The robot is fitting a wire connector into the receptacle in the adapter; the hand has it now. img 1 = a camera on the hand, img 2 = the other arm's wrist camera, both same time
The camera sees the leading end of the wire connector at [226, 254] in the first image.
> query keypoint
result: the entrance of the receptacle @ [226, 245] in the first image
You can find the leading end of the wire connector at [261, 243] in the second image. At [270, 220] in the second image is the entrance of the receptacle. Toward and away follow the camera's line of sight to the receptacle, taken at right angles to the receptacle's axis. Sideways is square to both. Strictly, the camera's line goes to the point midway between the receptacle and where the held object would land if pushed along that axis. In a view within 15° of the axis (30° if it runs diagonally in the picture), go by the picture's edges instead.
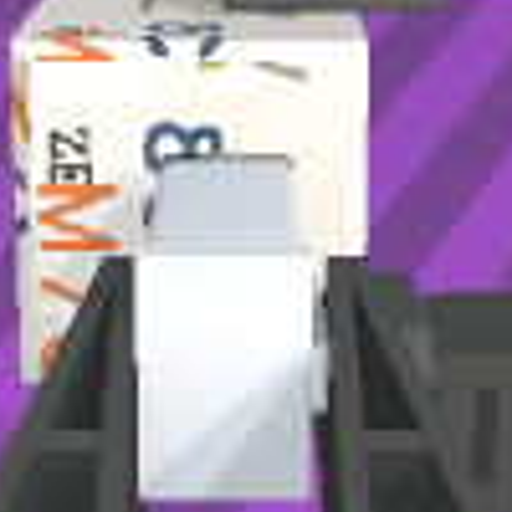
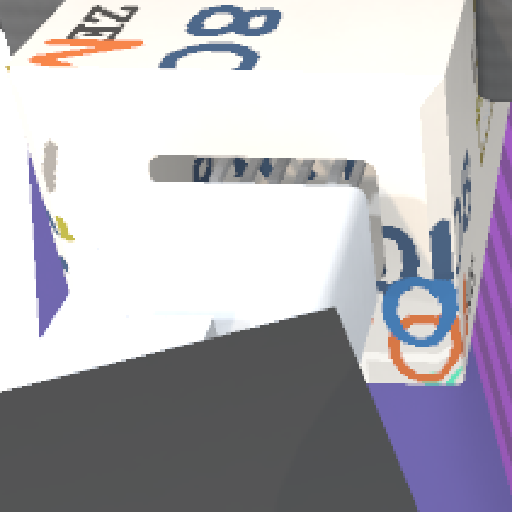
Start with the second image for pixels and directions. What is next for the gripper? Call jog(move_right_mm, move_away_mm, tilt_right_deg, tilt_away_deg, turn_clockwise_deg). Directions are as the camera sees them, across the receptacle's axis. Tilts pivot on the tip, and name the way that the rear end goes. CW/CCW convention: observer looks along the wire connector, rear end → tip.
jog(0.0, 0.1, 0, 0, 0)

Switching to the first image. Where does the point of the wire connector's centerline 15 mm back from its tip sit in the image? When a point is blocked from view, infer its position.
[225, 311]

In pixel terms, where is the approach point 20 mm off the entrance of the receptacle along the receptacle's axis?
[225, 321]

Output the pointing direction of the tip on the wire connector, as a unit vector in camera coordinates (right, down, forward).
[0.00, -0.29, 0.96]

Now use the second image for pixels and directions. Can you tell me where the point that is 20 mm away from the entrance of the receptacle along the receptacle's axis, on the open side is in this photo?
[166, 458]

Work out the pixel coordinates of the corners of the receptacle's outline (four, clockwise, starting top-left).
[145, 154], [375, 160], [387, 282], [173, 277]

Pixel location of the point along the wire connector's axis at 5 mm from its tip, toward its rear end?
[238, 295]

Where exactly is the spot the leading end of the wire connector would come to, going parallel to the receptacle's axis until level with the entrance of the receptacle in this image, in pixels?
[271, 220]

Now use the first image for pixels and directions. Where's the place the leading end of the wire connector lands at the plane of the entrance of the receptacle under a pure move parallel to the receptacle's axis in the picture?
[226, 246]
